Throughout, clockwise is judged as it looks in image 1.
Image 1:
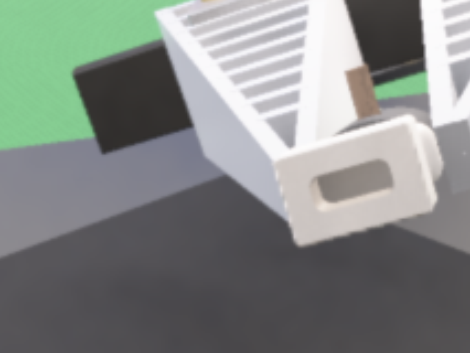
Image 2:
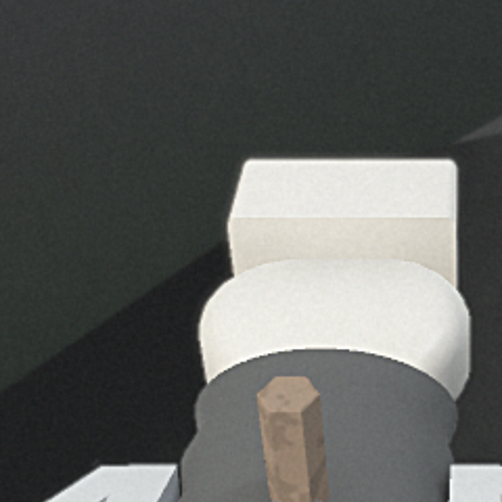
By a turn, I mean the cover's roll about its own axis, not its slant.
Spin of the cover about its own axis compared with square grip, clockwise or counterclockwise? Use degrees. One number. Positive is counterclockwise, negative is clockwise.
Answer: 0.0
